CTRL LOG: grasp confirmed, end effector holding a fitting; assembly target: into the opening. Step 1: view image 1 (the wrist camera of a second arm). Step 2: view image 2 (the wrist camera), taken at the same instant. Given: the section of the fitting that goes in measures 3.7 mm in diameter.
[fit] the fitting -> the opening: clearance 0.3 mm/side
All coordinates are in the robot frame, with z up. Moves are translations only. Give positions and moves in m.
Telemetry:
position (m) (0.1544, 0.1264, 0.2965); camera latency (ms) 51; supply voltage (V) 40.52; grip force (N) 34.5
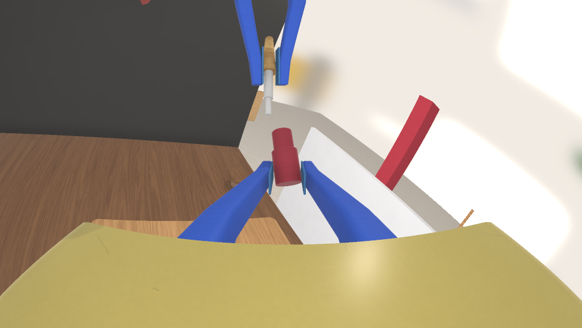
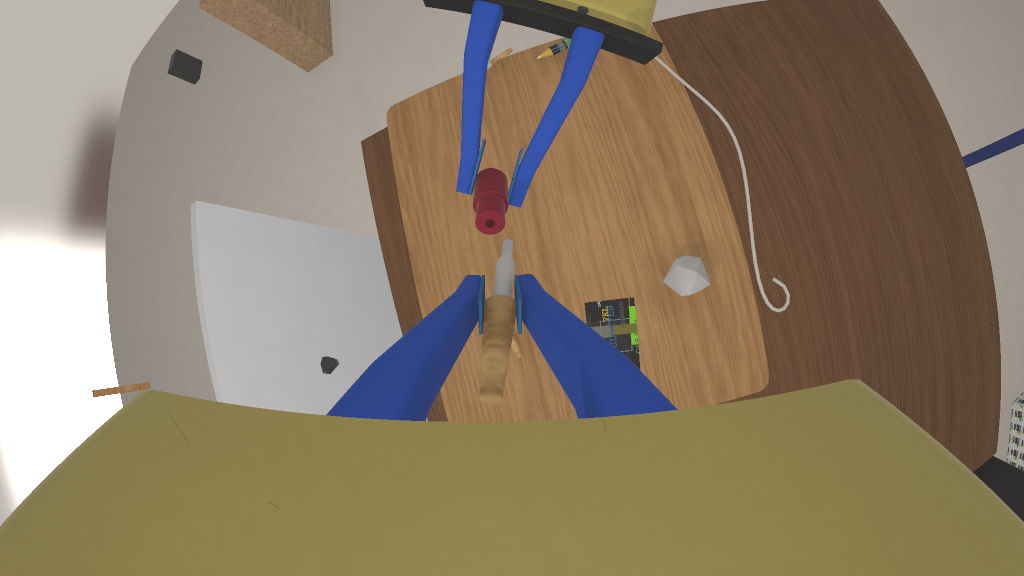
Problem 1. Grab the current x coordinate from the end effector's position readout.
0.1544 m

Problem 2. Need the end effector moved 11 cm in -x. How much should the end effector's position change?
(-0.1100, 0.0000, 0.0000)
